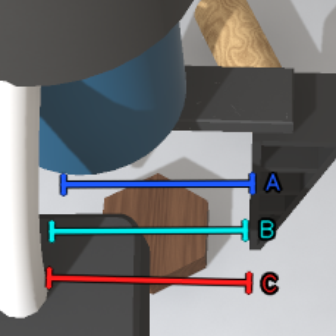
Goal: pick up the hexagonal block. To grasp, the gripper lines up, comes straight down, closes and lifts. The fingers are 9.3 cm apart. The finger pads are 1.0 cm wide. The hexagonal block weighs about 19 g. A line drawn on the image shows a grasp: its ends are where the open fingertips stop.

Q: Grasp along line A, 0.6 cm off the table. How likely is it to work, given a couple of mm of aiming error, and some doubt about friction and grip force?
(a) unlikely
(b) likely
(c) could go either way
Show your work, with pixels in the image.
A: Open fingertips: (63, 184) and (252, 183)
Way in: clear.
The fingers overlap it by 0.9 cm from their tips.
They meet a corner or a slope.
That's too steep for friction to hold.
Answer: a
